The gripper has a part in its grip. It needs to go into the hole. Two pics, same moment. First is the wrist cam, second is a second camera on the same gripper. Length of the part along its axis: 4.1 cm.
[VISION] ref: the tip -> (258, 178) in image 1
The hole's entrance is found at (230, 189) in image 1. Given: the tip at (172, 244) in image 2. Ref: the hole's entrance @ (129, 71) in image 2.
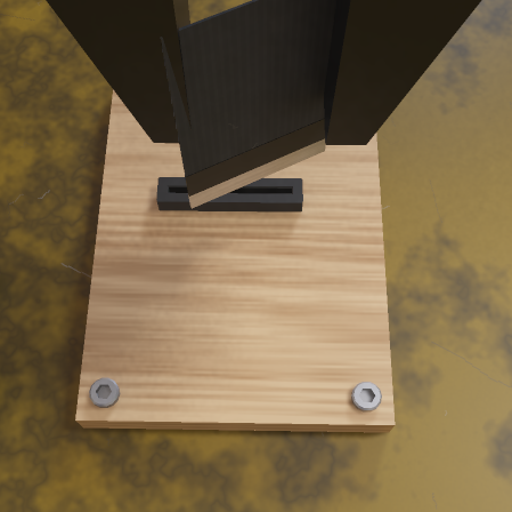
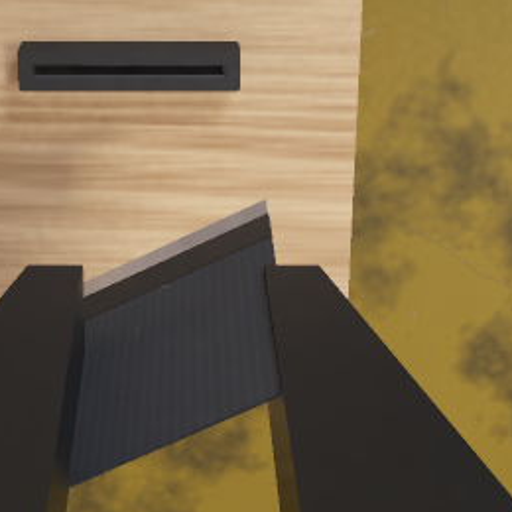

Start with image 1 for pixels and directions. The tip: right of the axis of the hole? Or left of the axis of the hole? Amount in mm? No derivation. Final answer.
right, 6 mm
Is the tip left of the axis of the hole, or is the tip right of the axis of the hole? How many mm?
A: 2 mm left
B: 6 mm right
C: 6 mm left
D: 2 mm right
B
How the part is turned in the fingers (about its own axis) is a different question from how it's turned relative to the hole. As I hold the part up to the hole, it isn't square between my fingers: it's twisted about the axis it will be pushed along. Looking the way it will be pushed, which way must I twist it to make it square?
Clockwise
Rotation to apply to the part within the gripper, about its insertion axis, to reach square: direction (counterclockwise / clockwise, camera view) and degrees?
clockwise, 27°
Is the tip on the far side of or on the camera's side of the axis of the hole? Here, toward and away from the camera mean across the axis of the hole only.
camera's side
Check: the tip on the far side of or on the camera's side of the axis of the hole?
camera's side
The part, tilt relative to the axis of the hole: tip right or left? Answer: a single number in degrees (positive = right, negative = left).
0
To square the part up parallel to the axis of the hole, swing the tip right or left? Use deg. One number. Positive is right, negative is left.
0
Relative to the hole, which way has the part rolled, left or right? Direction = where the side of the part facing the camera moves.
right
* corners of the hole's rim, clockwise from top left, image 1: (168, 186), (291, 187), (291, 193), (168, 192)
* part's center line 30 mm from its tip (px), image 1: (257, 60)
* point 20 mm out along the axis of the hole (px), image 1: (226, 136)
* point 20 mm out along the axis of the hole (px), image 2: (122, 123)
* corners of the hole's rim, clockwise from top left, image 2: (34, 66), (223, 66), (223, 75), (34, 75)
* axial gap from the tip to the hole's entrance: 27 mm
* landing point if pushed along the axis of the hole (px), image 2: (173, 157)
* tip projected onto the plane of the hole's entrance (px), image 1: (258, 245)
